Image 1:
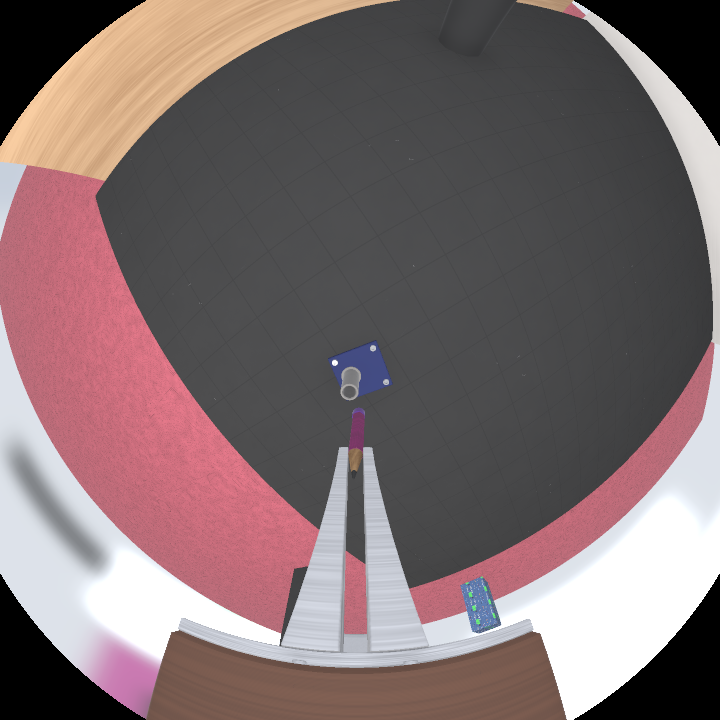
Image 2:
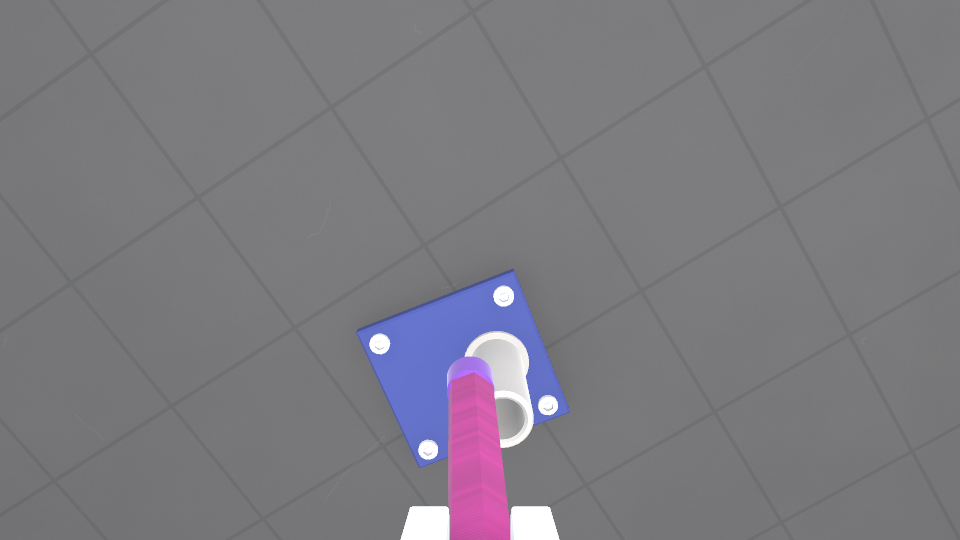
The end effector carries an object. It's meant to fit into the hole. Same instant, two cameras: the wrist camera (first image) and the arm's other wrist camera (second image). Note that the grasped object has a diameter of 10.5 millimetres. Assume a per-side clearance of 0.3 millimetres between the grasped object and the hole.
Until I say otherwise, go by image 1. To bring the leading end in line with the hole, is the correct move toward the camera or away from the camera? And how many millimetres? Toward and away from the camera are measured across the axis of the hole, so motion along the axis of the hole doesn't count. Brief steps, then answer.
Image 1: leading end at [358, 412], hole at [349, 392]
Image 2: leading end at [469, 375], hole at [502, 420]
Let g be the gap along the axis, d the offset away from image 1's camera, and s the offset to the right in image 1
s ≈ 9.0 mm
In image 1 it looks 16.4 mm out along the axis: 0.41 g + 0.91 d - 0.05 s = 16.4
In image 2 it looks -10.8 mm out along the axis: 0.44 g - 0.89 d - 0.15 s = -10.8
Solving: g = 8.4 mm, d = 14.8 mm
So: Toward, 14.8 mm
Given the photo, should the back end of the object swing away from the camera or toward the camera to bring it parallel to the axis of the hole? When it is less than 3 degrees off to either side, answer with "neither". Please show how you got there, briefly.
Leading end at [358, 412]
50 mm back along its center line: [356, 443]
If it were straight, that would be at [358, 448]
The difference has a component of 4.5 px toward the camera
At about 1.2 px/mm, that's 4.5 / 1.2 = 3.8 mm
Its back end leans asin(3.8 / 50) = 4° that way, so its leading end points away from the camera
So: Away
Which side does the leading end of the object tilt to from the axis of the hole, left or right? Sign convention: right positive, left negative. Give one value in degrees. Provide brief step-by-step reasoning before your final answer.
Leading end at [358, 412]
50 mm back along its center line: [356, 443]
If it were straight, that would be at [358, 448]
The difference has a component of 2.0 px left
At about 1.51 px/mm, that's 2.0 / 1.51 = 1.3 mm
Its back end leans asin(1.3 / 50) = 1° that way, so its leading end points right
So: +1
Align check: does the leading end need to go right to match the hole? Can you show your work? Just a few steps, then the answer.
Leading end at [358, 412], hole at [349, 392]
Gap along the axis ≈ 8.2 mm
Pushed straight in, it lands at [358, 408]
Its miss has a component of 10.5 px right
Scale that way ≈ 1.17 px/mm
Offset = 10.5 / 1.17 = 9.0 mm
So: No
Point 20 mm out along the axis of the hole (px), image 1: [348, 402]
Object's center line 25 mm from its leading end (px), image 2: [472, 433]
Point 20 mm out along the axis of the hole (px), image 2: [507, 461]
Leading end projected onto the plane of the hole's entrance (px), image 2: [469, 362]
